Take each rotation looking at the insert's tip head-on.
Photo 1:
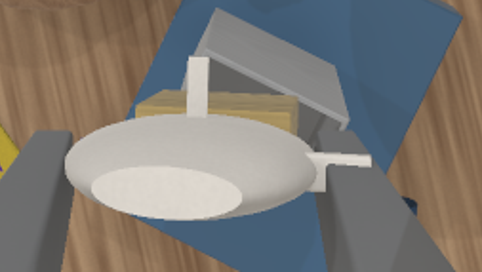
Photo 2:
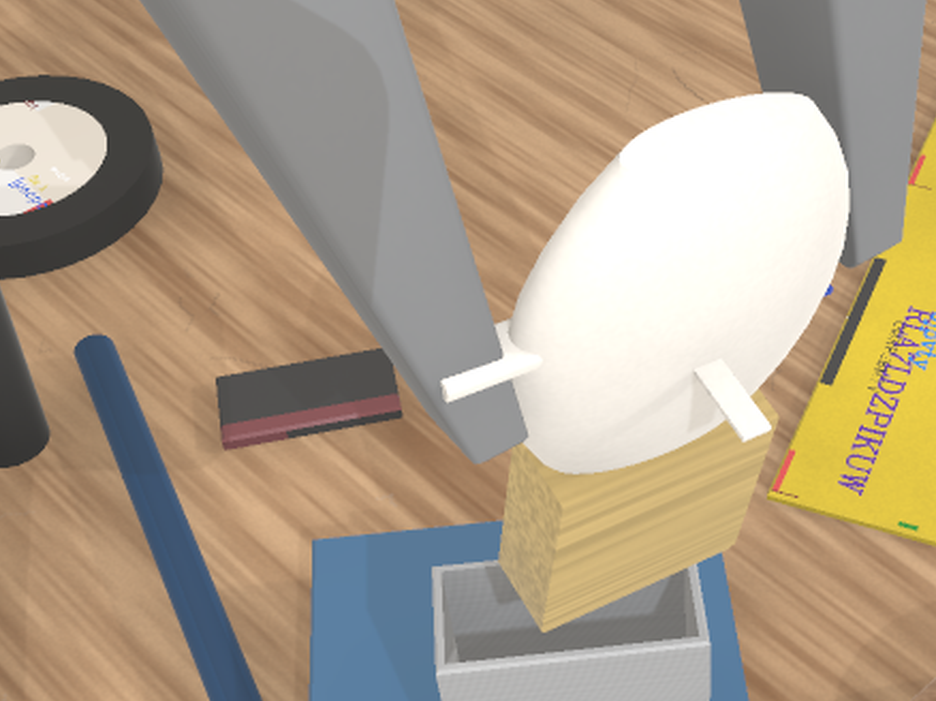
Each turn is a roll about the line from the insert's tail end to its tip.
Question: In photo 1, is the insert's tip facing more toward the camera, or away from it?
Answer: away
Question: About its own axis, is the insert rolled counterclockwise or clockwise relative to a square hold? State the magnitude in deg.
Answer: 2° counterclockwise
